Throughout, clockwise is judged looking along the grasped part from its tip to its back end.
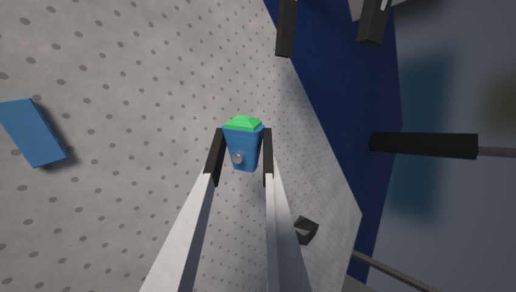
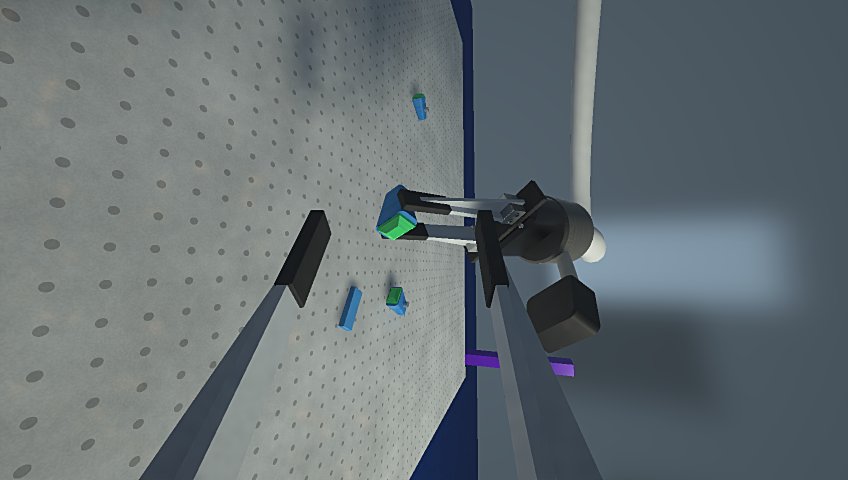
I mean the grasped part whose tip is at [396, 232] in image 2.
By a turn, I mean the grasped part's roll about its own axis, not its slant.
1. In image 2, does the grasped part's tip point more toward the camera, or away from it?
toward
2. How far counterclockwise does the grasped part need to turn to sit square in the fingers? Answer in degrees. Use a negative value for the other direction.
+19.8
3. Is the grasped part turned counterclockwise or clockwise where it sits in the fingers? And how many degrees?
clockwise, 19.8 degrees
